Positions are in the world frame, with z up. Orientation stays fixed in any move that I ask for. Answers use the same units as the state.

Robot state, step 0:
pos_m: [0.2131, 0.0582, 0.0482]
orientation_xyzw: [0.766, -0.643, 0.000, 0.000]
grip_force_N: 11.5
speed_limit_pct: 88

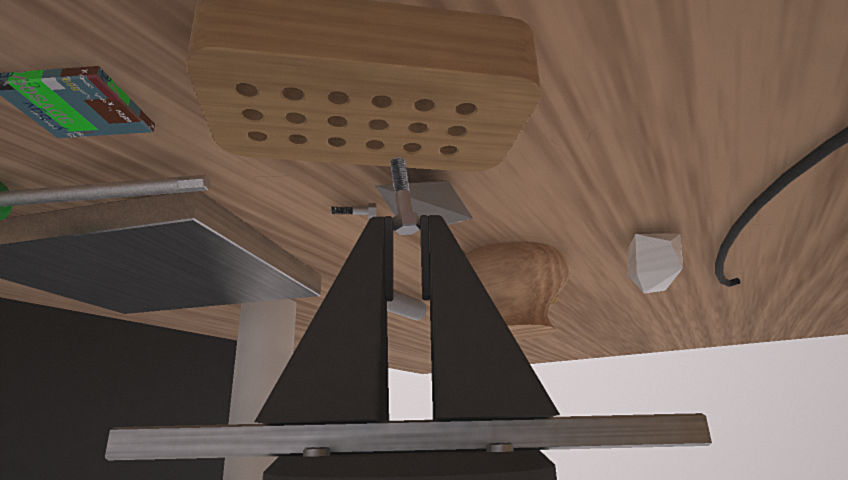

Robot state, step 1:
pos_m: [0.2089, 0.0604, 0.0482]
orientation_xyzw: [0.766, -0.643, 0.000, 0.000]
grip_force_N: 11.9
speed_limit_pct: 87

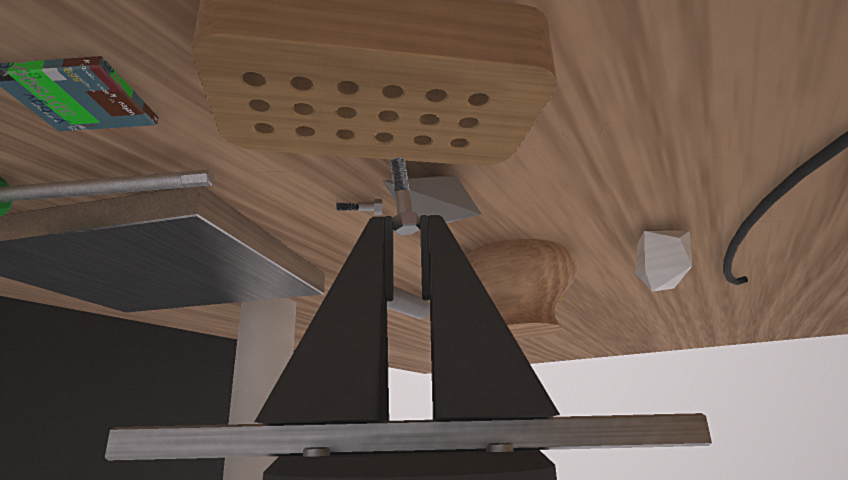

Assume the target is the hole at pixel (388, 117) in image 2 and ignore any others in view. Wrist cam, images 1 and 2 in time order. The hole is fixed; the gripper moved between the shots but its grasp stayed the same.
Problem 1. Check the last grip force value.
11.9 N

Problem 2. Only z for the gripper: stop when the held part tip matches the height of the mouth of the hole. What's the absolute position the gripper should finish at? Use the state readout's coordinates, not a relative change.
[0.2089, 0.0604, 0.0366]

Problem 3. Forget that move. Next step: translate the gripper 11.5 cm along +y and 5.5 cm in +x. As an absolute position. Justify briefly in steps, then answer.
Now at [0.2089, 0.0604, 0.0482]
Move by [0.0550, 0.1150, 0.0000]
x: 0.2089 + 0.0550 = 0.2639
y: 0.0604 + 0.1150 = 0.1754
z: 0.0482 + 0.0000 = 0.0482
So: [0.2639, 0.1754, 0.0482]
